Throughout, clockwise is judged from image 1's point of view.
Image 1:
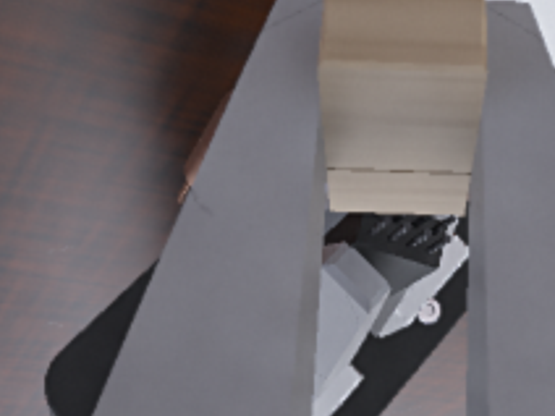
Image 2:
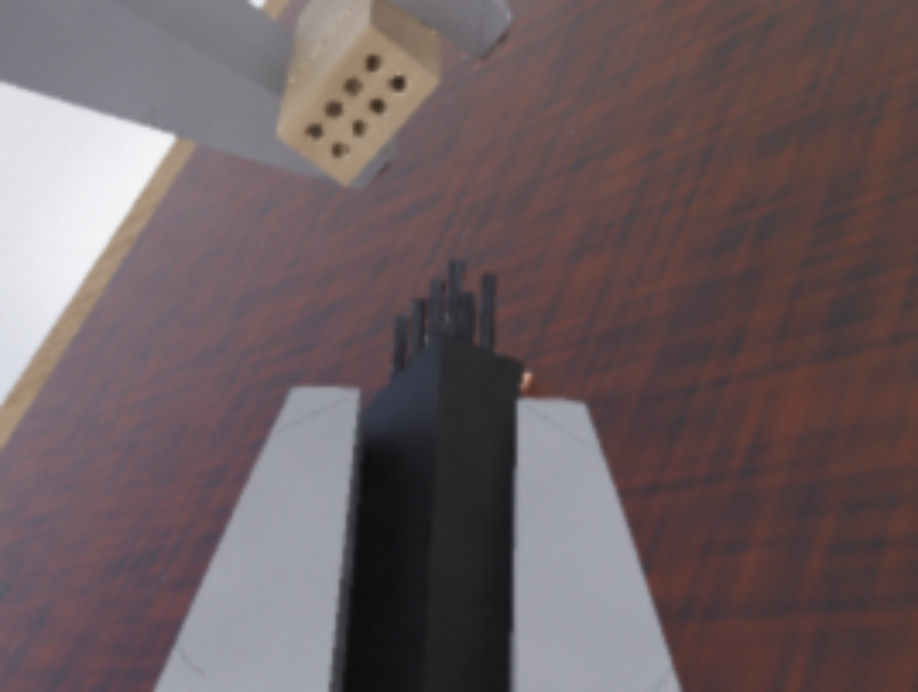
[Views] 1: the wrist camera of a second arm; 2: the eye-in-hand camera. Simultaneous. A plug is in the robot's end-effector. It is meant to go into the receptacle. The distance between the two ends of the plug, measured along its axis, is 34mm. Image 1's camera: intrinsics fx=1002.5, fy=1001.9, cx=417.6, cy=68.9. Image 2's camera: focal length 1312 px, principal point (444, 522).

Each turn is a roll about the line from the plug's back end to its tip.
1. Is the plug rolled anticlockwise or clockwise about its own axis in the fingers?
anticlockwise

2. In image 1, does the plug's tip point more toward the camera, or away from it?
toward
